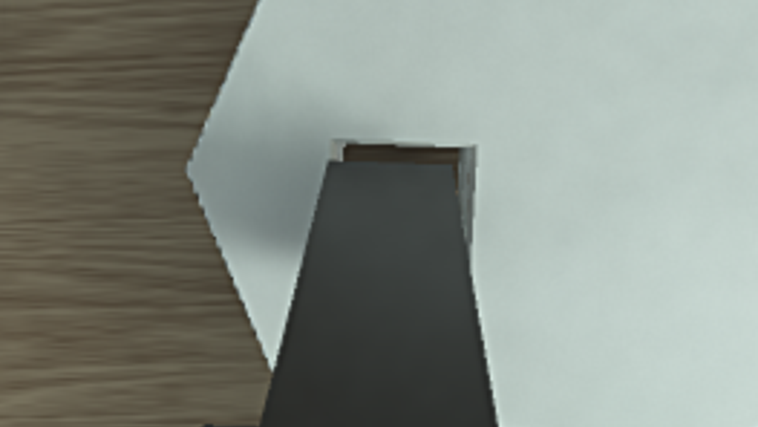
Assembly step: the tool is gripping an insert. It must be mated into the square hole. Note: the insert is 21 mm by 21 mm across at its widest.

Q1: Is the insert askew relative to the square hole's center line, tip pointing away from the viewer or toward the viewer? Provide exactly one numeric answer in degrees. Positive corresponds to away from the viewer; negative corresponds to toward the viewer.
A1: 0.0
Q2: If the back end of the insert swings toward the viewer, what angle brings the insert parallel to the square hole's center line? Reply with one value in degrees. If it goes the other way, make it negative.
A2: 0.0
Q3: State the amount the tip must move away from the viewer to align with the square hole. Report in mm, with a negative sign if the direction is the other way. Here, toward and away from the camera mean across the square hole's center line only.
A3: -1
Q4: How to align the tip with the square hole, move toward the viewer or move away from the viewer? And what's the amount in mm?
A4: Toward, 1 mm
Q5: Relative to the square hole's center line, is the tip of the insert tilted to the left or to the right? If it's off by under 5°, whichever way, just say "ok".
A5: ok
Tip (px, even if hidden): [387, 220]
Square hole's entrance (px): [401, 211]
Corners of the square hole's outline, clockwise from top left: [335, 144], [471, 149], [464, 277], [332, 272]
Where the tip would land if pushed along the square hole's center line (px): [388, 214]
